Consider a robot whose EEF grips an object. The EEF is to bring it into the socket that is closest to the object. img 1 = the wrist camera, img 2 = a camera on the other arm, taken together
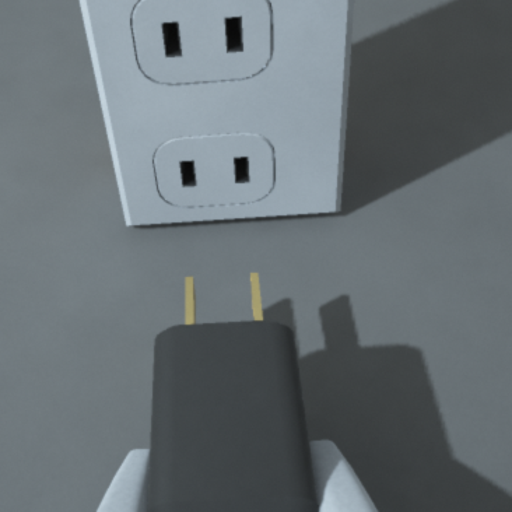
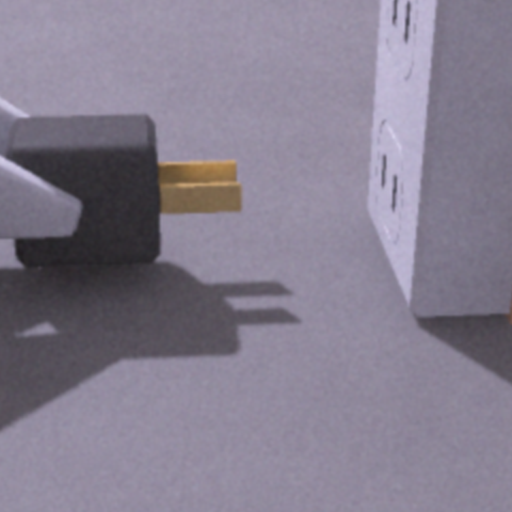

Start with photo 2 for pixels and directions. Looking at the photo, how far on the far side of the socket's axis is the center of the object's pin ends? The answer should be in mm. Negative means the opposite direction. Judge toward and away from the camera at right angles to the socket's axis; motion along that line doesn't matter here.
0
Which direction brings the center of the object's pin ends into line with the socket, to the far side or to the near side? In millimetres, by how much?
0 mm
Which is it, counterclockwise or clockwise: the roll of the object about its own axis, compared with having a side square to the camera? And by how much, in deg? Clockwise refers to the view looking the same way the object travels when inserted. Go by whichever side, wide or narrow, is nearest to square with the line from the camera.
Clockwise, 22°
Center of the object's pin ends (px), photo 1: (222, 283)
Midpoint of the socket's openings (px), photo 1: (214, 172)
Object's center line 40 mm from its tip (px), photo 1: (233, 490)
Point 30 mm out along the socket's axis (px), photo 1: (220, 270)
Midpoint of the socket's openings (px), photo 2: (389, 182)
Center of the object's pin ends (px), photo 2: (239, 185)
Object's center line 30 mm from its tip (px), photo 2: (102, 189)
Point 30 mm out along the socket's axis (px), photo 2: (255, 186)
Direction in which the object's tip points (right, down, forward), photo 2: [1.00, -0.05, 0.08]
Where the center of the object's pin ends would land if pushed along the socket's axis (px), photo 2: (389, 181)
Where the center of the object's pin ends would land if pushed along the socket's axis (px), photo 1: (216, 170)
